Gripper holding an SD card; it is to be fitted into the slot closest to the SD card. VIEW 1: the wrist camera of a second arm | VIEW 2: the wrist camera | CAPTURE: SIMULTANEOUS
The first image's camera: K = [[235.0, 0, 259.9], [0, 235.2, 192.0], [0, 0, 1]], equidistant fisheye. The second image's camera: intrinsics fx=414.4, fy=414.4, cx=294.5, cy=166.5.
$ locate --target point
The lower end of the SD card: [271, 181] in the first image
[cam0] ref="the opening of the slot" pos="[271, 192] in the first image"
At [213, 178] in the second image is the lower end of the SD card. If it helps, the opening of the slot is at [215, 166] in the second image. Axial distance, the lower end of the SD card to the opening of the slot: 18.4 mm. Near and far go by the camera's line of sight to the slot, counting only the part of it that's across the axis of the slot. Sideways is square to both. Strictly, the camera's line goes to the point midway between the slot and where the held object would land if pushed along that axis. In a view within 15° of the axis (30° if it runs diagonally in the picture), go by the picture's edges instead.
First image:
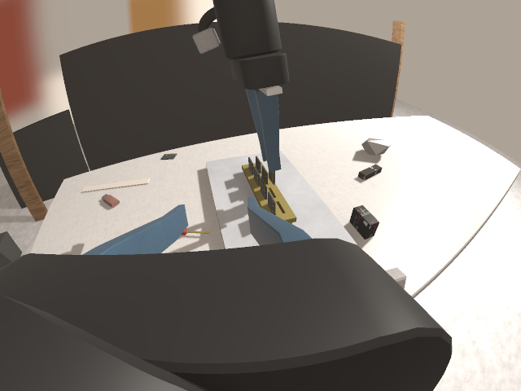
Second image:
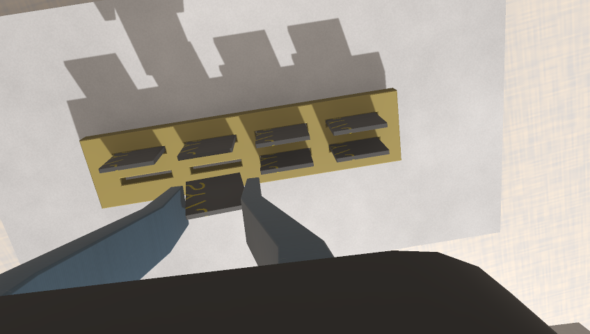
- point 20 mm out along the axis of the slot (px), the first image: [272, 180]
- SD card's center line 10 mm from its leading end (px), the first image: [271, 174]
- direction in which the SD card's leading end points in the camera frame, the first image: [-0.01, 0.90, 0.44]
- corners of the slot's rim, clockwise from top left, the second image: [189, 167], [240, 159], [242, 165], [190, 174]
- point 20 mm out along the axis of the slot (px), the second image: [210, 181]
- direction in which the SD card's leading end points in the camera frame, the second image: [-0.23, -0.36, 0.90]
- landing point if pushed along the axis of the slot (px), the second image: [218, 165]
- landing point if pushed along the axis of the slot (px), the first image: [271, 192]

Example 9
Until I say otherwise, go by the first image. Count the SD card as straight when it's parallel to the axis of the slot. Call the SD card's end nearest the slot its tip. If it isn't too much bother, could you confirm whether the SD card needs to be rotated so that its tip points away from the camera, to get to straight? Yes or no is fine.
Yes

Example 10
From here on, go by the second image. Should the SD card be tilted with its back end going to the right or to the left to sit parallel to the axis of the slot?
left

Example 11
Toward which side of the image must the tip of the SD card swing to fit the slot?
Right
